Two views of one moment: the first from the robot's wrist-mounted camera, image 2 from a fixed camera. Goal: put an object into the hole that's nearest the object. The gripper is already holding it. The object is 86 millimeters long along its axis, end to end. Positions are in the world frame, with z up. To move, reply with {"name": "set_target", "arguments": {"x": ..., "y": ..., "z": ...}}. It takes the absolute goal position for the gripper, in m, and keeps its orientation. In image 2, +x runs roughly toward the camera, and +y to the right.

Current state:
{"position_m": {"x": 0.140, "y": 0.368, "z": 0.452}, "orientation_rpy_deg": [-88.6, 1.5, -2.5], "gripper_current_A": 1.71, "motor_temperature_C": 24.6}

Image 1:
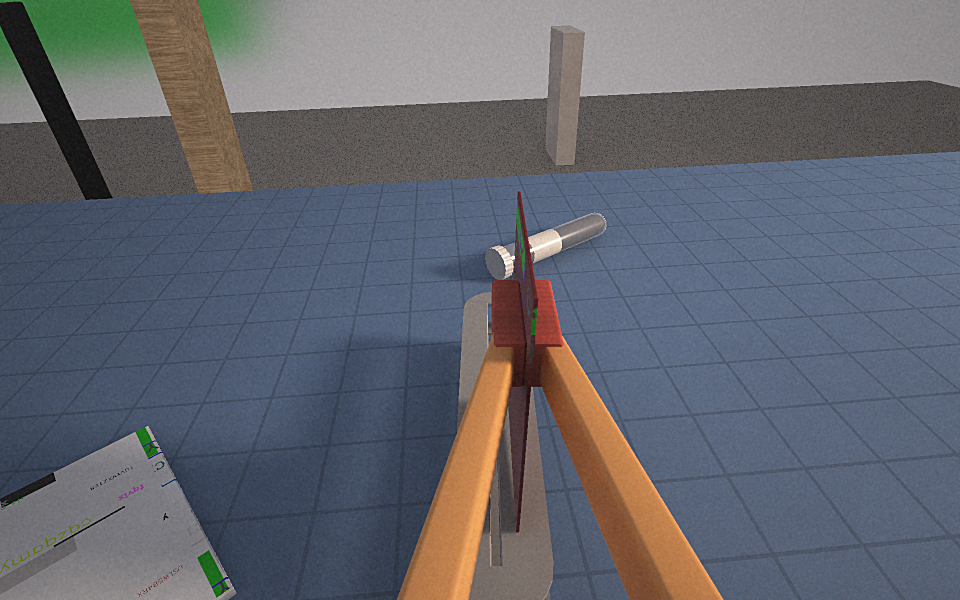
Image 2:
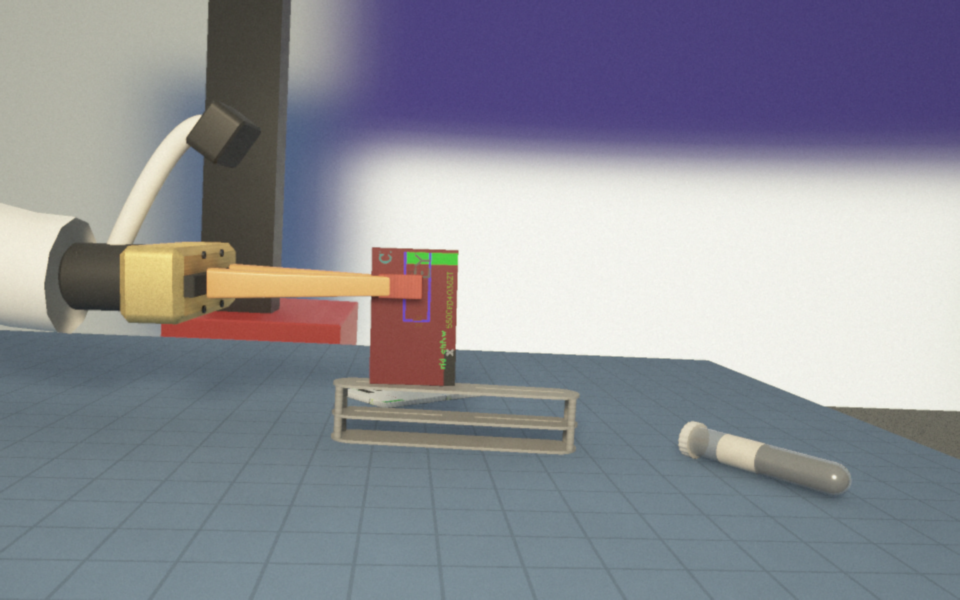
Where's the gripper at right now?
{"x": 0.140, "y": 0.368, "z": 0.452}
